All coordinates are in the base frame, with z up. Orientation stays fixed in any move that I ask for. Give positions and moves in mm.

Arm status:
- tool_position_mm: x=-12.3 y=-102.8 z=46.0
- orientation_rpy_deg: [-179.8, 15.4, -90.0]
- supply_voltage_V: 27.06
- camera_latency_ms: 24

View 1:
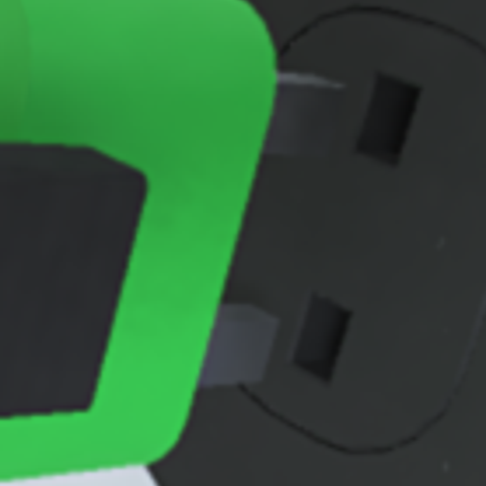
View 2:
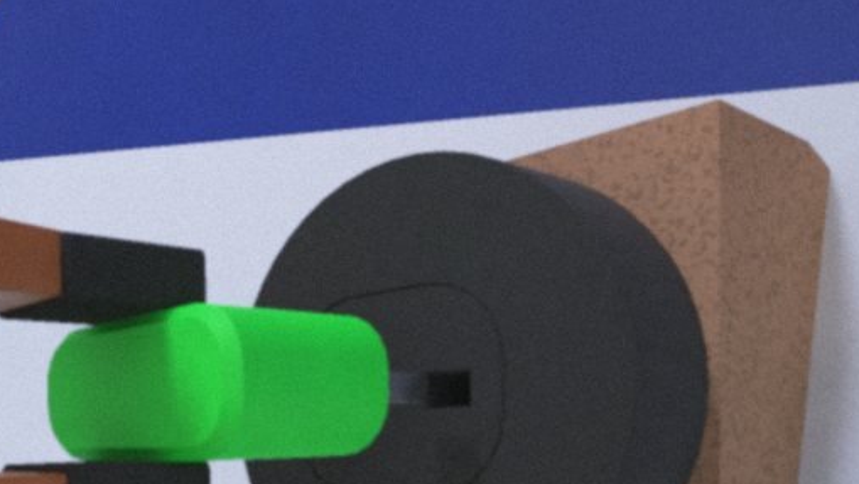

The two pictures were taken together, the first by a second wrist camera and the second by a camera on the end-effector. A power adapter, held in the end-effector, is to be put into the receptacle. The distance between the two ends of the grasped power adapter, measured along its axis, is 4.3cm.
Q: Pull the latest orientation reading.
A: [-179.8, 15.4, -90.0]
